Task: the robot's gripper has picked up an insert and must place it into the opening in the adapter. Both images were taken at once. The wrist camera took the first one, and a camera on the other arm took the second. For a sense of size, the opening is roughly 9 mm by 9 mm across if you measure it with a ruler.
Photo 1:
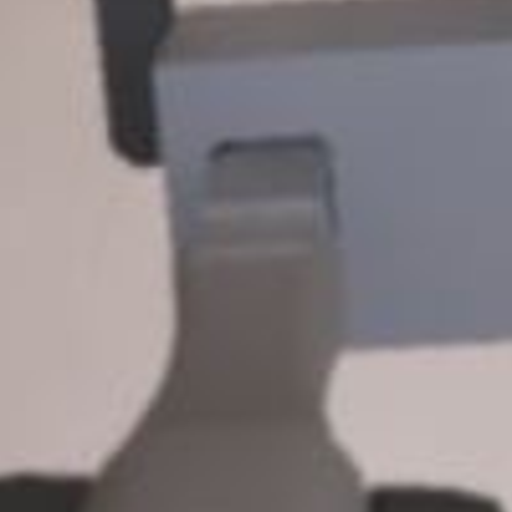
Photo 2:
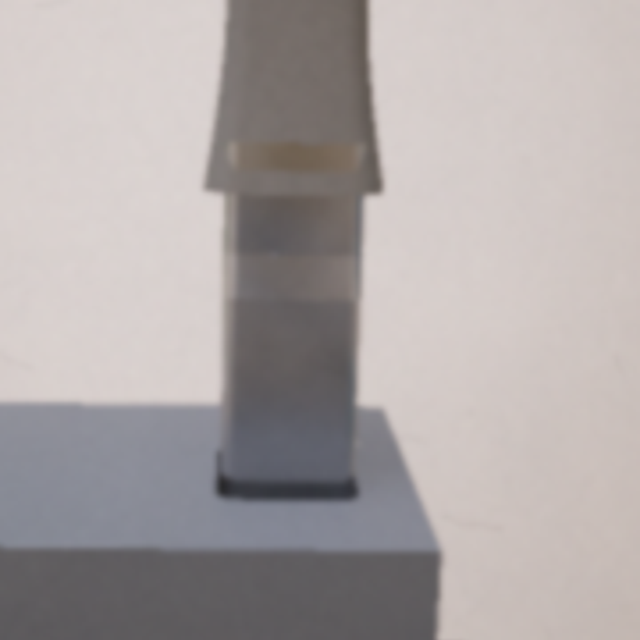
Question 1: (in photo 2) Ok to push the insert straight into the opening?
Yes. It's lined up and straight, so guide it straight in.
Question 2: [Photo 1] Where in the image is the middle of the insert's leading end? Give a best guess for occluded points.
(273, 200)
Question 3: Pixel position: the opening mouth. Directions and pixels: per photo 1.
(273, 194)
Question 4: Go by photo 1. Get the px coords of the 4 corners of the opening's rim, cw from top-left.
(209, 141), (328, 134), (337, 246), (219, 254)
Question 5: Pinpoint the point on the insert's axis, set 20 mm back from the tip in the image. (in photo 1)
(257, 312)
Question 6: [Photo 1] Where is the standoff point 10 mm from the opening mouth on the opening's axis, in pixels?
(266, 243)
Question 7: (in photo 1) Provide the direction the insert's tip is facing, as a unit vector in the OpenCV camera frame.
[0.02, -0.17, 0.98]
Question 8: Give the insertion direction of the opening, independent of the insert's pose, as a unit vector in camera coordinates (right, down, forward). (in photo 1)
[0.02, -0.17, 0.98]
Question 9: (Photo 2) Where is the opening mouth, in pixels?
(285, 471)
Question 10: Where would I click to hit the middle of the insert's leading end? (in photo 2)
(285, 458)
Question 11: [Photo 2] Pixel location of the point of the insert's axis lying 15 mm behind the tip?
(290, 231)
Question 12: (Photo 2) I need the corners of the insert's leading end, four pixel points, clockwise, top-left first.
(225, 435), (340, 437), (353, 484), (223, 482)
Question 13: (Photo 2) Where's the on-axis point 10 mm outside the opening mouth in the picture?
(288, 322)
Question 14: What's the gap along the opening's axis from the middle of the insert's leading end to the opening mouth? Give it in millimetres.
0.8 mm
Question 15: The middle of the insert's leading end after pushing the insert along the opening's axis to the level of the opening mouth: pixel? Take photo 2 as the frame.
(285, 470)
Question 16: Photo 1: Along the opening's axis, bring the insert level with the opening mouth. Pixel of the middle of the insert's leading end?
(273, 196)
